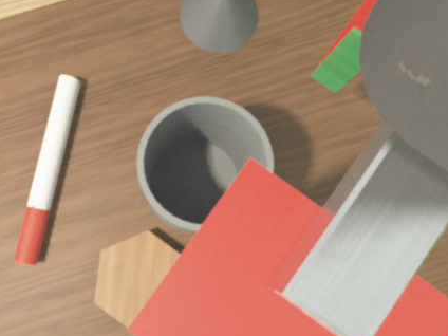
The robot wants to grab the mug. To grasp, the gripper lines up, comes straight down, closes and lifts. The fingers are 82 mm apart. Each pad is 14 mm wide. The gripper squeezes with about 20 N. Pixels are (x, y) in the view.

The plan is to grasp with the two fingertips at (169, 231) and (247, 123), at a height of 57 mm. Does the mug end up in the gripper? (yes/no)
yes
